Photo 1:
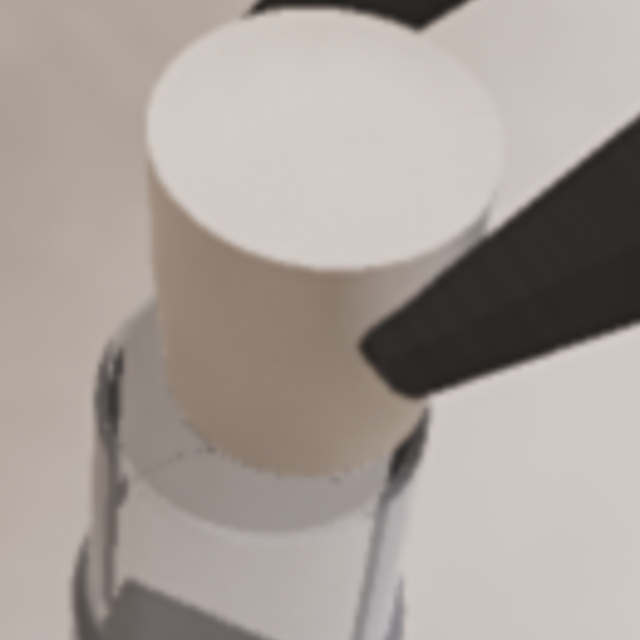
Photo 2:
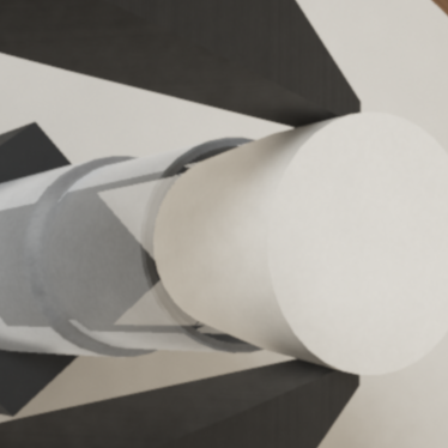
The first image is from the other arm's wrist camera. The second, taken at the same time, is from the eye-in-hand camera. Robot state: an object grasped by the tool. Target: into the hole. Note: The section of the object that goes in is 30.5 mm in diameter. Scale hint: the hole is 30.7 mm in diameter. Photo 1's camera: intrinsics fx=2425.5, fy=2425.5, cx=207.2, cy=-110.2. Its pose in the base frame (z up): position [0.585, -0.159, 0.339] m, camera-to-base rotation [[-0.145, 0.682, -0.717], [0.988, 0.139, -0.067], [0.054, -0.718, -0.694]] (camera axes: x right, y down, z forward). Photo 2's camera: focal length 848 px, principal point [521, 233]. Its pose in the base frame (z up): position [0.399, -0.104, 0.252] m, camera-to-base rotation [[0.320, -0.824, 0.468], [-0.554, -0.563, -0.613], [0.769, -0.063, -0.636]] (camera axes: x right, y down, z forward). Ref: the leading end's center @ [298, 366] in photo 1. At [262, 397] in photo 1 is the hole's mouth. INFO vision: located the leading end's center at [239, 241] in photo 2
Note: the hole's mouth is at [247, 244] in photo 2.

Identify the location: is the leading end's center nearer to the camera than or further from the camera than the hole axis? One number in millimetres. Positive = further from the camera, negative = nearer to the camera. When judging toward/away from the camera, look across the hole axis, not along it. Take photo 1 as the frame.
1.8
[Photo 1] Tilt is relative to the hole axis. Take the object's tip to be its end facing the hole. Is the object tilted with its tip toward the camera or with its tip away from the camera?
It's tilted 3.9° with its tip toward the camera.
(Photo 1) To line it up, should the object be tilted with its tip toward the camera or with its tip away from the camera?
Tilt it 3.9° with its tip away from the camera.
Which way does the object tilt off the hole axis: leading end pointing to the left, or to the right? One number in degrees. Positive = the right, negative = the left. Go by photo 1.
0.7
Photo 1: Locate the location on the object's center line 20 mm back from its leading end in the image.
[314, 230]
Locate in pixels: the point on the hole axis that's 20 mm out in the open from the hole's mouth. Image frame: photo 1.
[277, 274]
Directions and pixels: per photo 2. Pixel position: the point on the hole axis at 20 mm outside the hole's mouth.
[328, 236]
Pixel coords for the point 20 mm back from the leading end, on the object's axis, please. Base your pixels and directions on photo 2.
[319, 242]
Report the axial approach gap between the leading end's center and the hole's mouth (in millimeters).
3.4
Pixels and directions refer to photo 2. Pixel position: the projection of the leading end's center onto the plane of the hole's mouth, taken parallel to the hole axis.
[227, 243]
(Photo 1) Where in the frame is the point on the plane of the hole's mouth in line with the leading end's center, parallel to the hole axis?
[295, 386]
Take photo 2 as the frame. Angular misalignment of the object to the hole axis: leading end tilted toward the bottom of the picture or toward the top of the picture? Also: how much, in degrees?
3.5° up
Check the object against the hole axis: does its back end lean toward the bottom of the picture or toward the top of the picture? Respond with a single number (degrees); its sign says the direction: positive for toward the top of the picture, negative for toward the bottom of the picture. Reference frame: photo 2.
-3.5
